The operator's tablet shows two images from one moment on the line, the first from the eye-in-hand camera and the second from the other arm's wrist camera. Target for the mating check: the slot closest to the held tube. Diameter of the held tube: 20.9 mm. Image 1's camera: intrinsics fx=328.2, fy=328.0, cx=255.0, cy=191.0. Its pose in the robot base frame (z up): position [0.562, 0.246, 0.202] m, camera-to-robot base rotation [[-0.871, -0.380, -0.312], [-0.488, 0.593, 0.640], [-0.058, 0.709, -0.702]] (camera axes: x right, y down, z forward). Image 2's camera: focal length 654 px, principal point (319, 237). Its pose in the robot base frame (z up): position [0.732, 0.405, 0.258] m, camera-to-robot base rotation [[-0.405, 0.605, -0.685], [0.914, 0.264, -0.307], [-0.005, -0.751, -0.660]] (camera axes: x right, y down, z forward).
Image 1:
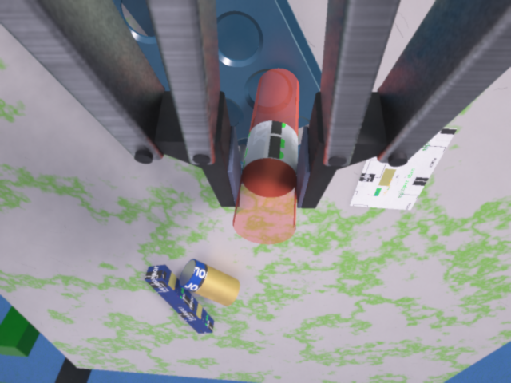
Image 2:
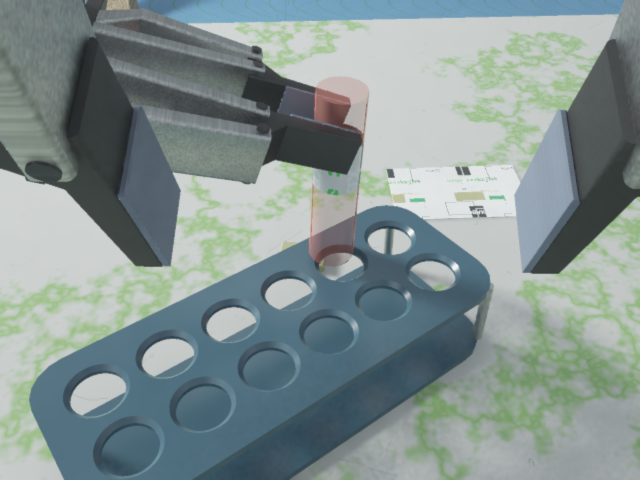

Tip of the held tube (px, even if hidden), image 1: (278, 86)
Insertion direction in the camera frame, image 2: [0.01, 0.75, 0.66]
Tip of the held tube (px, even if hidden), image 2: (330, 252)
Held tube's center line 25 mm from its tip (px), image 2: (333, 213)
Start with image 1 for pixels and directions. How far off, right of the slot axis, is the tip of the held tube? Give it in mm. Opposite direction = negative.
5
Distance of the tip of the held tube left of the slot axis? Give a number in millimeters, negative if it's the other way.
-5
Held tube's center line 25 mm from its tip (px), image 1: (275, 115)
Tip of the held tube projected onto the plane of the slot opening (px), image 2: (330, 255)
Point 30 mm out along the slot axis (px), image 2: (342, 213)
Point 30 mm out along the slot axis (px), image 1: (266, 124)
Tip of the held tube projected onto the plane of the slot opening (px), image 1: (278, 84)
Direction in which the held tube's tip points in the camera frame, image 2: [-0.04, 0.72, 0.69]
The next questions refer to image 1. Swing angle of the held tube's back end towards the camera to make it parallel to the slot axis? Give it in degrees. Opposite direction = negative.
2
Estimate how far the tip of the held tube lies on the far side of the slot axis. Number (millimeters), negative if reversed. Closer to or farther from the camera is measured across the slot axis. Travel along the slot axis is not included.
-4
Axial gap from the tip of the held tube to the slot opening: 2 mm
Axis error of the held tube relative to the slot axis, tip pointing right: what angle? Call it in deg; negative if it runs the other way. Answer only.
2
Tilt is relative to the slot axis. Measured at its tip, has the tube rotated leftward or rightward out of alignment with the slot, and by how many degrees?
Rightward, 2°
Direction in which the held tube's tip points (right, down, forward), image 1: [0.10, -0.73, 0.67]
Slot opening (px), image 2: (341, 262)
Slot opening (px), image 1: (268, 92)
